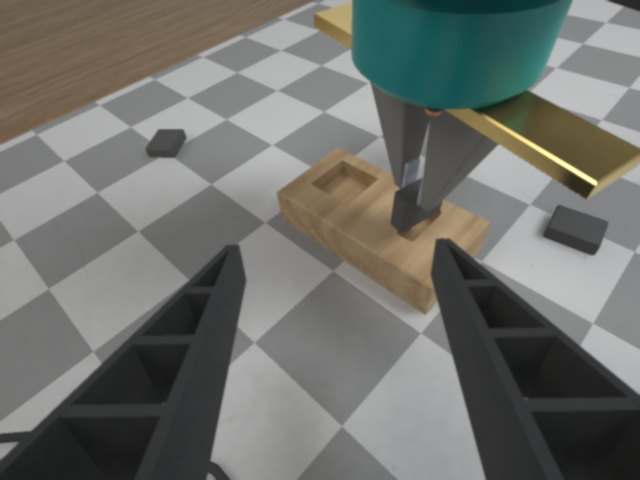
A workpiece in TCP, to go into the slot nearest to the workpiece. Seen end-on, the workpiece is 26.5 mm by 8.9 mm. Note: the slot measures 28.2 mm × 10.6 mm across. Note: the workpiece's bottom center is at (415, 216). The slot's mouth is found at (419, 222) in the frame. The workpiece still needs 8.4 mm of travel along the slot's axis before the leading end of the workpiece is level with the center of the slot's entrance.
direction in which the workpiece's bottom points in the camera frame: [0.04, 0.63, 0.77]
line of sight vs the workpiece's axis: 43.7°
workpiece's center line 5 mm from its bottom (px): (416, 209)
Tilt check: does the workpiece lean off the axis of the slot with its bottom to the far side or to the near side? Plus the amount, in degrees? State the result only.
far side, 1.0°
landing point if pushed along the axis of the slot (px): (413, 228)
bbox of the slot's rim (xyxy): [396, 204, 441, 241]
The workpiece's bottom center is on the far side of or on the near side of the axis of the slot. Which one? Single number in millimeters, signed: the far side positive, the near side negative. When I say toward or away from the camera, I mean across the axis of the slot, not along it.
-4.9
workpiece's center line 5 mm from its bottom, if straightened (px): (416, 209)
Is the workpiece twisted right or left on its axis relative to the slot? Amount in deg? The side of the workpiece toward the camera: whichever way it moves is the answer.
left, 13.7°
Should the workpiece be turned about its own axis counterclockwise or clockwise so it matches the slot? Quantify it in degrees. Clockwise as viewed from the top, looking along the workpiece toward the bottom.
counterclockwise, 13.7°
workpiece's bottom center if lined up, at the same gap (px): (421, 210)
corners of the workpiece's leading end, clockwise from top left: (388, 222), (429, 200), (441, 210), (400, 234)
